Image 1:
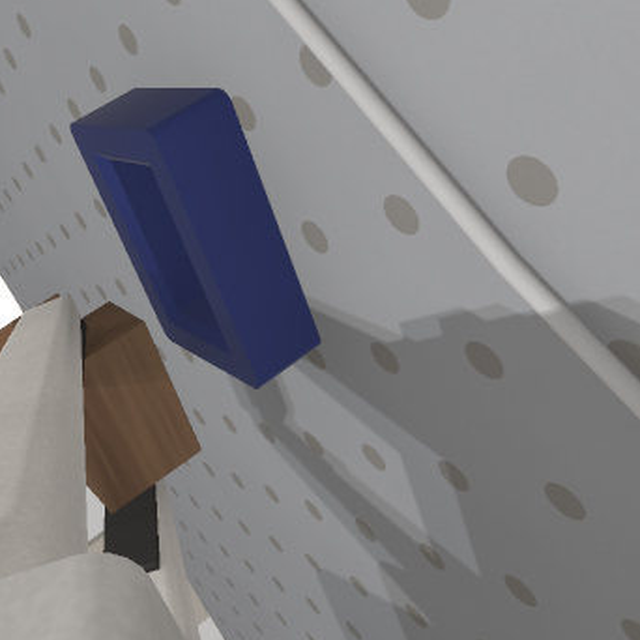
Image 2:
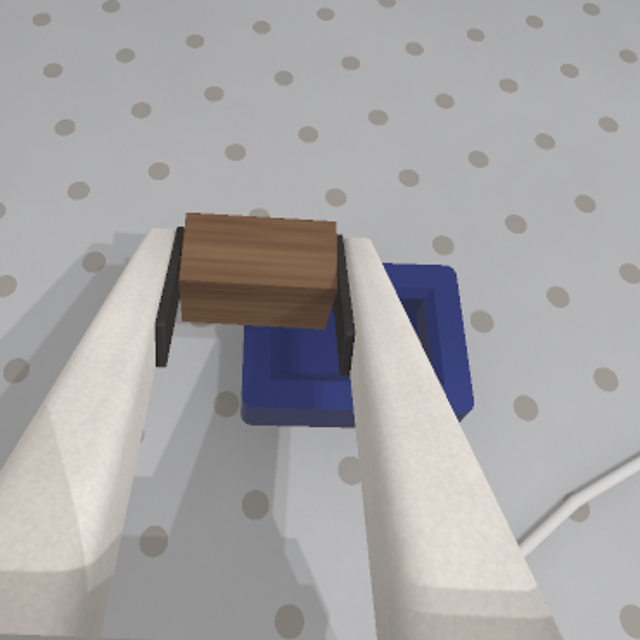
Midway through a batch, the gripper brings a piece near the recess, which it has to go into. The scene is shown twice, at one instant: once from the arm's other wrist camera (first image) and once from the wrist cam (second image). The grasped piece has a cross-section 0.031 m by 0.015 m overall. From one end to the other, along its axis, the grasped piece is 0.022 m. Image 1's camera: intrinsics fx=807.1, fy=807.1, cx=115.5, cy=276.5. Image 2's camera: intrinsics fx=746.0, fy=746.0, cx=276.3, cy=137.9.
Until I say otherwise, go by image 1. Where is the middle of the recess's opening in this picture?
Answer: (160, 252)
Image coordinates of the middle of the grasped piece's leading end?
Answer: (155, 375)
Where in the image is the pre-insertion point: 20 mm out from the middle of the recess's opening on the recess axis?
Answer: (70, 309)
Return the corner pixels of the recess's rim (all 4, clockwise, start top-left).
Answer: (100, 163), (148, 173), (222, 343), (171, 317)
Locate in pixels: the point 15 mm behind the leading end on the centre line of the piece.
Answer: (92, 416)
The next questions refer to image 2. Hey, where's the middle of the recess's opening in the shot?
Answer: (355, 331)
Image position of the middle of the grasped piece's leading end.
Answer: (255, 293)
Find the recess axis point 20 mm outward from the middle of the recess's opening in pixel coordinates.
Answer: (368, 296)
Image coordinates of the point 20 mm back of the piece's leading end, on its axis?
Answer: (259, 253)
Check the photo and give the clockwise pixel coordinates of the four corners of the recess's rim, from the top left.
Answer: (279, 290), (426, 295), (434, 375), (279, 370)
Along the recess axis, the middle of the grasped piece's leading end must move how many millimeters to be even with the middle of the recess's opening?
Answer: 9.8 mm
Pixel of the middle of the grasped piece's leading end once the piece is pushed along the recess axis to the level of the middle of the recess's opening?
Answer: (254, 310)
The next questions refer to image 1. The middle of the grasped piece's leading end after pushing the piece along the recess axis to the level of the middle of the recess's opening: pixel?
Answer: (195, 348)
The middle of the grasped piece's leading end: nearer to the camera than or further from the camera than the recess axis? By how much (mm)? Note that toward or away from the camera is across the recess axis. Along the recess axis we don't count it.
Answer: Further, 14.8 mm
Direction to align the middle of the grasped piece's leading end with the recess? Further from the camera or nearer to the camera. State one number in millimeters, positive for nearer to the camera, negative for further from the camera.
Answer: 14.8
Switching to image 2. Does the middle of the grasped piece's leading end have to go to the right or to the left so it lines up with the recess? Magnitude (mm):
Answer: Right, 24.0 mm
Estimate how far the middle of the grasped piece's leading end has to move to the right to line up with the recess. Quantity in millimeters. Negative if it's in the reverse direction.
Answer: 24.0
